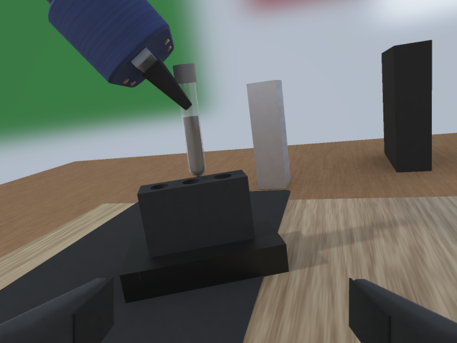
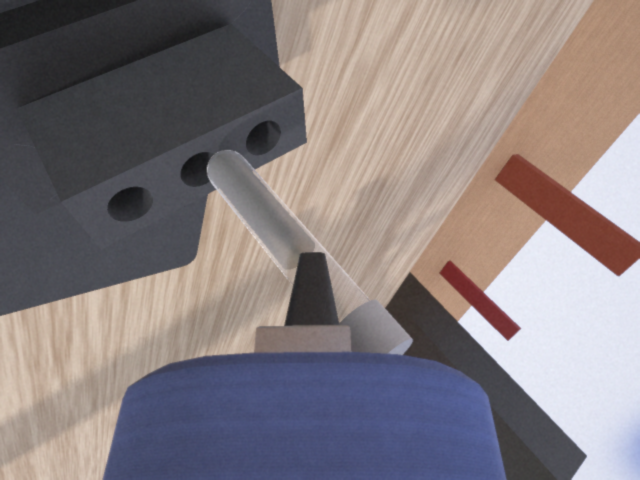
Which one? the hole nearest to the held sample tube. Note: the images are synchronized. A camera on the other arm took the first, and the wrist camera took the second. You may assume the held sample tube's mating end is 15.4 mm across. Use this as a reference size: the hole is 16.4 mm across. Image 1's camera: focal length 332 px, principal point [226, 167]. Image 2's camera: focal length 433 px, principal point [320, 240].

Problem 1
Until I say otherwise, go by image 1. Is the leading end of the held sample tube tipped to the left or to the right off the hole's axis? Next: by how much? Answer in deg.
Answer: left, 1°

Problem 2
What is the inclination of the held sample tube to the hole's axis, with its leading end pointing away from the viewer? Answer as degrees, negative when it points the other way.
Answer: 1

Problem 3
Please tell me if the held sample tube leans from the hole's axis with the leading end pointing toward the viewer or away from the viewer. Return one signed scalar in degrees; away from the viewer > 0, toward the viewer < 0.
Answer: 1

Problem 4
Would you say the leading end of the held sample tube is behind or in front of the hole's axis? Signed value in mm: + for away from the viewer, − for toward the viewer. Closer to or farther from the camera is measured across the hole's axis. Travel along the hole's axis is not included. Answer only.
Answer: 4

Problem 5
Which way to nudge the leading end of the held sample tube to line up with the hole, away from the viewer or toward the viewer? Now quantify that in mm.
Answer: toward, 4 mm
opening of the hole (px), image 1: [191, 181]
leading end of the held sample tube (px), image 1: [198, 176]
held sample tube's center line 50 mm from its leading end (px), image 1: [191, 121]
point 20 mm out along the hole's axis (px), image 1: [187, 159]
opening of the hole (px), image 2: [200, 169]
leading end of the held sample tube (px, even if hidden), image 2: [218, 159]
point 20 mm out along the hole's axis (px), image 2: [225, 202]
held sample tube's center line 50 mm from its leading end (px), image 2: [292, 247]
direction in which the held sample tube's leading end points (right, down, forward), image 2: [-0.59, -0.67, 0.45]
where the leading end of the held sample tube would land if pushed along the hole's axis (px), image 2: [214, 154]
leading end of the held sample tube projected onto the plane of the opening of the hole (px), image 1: [198, 179]

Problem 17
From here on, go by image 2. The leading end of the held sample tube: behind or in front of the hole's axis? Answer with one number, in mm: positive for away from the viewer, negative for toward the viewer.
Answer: -2
